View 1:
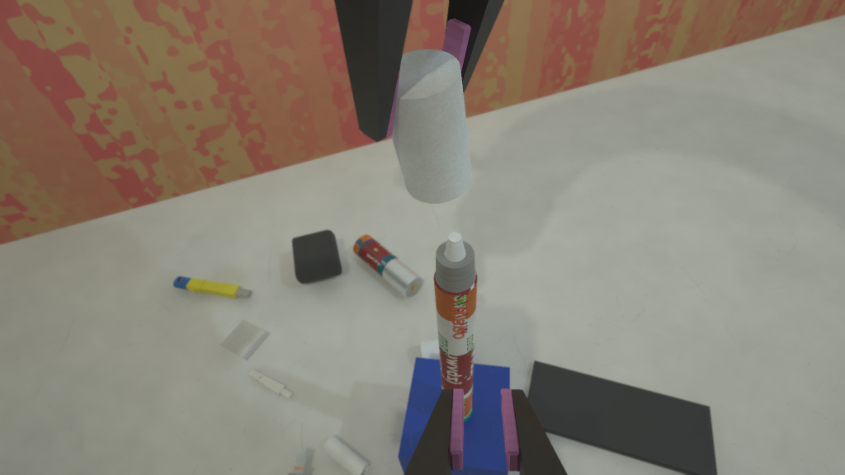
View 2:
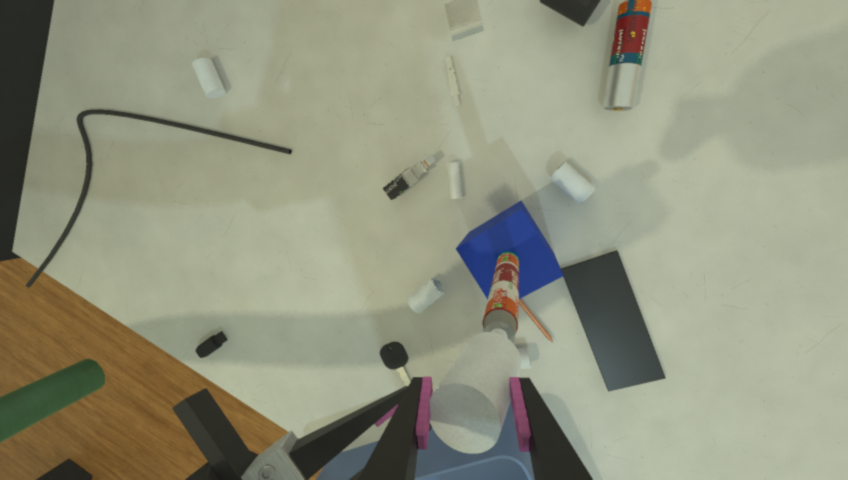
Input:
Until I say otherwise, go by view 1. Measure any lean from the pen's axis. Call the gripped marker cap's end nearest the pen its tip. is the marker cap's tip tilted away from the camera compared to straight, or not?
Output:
yes
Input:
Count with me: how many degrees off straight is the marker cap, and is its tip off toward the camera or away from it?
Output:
6 degrees, away from the camera.
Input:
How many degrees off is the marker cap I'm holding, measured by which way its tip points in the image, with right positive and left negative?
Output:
6°
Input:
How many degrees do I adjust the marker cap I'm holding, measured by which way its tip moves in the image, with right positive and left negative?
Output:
-6°
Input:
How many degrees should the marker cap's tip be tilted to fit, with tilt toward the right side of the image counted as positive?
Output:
-6°
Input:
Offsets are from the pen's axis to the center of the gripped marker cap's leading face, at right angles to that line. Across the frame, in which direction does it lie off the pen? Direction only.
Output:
left
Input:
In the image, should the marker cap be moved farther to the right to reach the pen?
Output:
Yes
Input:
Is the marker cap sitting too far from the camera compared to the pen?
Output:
Yes
